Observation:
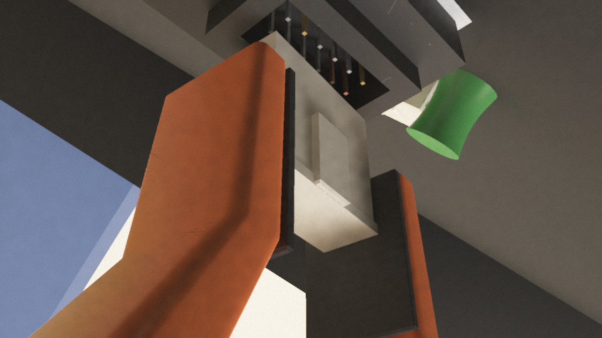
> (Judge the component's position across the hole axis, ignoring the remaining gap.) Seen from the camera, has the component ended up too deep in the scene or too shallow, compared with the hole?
Too deep
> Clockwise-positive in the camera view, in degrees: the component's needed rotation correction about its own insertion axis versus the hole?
-6°
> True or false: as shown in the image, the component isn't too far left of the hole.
False
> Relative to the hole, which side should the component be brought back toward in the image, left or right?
Right
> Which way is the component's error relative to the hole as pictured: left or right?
Left
